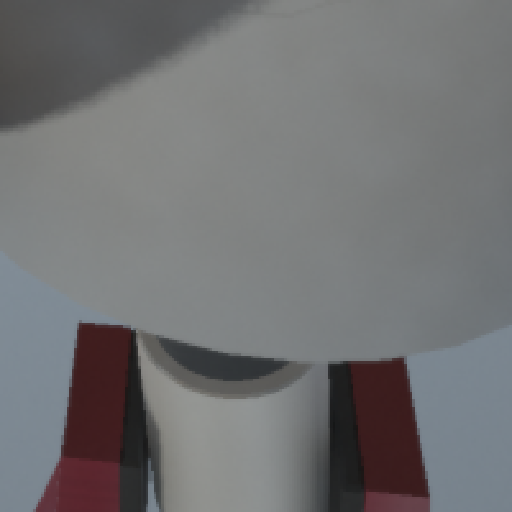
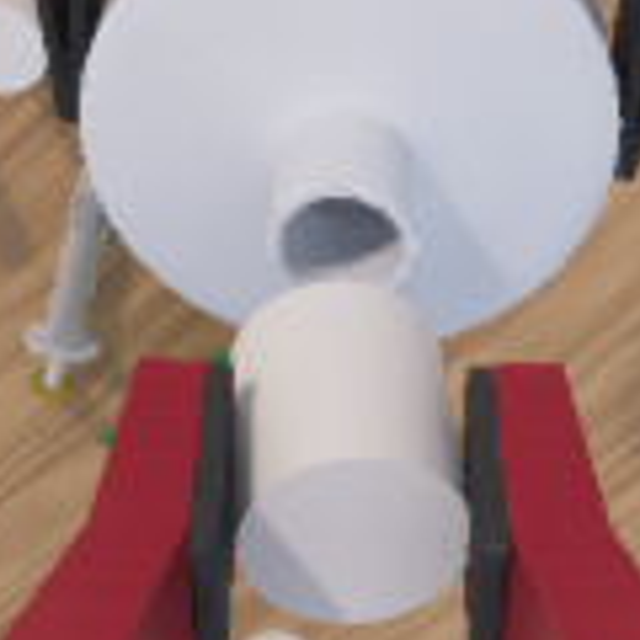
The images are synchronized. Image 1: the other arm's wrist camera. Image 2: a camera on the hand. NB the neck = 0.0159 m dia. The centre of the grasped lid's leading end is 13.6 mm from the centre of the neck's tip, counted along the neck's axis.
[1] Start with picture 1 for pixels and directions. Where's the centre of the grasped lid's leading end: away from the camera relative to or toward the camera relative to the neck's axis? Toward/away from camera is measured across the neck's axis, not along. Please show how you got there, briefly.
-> Picture 1: leading end at [229, 315], neck at [237, 255]
Picture 2: leading end at [335, 362], neck at [340, 247]
Let g be the gap along the axis, d the offset away from picture 1's camera, and s the offset to the right in picture 1
s ≈ -0.3 mm
In picture 1 it looks 6.3 mm out along the axis: 0.71 g - 0.7 d = 6.3
In picture 2 it looks 11.7 mm out along the axis: 0.58 g + 0.81 d - 0.1 s = 11.7
Solving: g = 13.5 mm, d = 4.7 mm
So: away
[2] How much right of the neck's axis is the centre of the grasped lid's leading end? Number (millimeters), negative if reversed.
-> -0.3
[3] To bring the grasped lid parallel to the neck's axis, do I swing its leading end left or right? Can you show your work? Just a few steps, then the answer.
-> Leading end at [229, 315]
20 mm back along its center line: [238, 442]
If it were straight, that would be at [219, 440]
The difference has a component of 19.1 px right
At about 8.75 px/mm, that's 19.1 / 8.75 = 2.2 mm
Its rear end leans asin(2.2 / 20) = 6° that way, so its leading end points left
So: right
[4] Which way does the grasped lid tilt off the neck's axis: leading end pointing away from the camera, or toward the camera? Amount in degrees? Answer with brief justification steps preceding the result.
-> Leading end at [229, 315]
20 mm back along its center line: [238, 442]
If it were straight, that would be at [219, 440]
The difference has a component of 0.1 px away from the camera
At about 7.61 px/mm, that's 0.1 / 7.61 = 0.0 mm
Its rear end leans asin(0.0 / 20) = 0° that way
So: 0°
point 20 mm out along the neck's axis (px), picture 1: [226, 393]
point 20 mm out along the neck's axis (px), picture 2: [332, 365]
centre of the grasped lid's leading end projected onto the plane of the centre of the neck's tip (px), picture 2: [340, 283]
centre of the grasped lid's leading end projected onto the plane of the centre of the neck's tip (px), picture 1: [236, 221]
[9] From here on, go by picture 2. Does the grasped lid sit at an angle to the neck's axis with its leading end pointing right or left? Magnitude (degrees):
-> 6° left
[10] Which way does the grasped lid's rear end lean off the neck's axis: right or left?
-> right
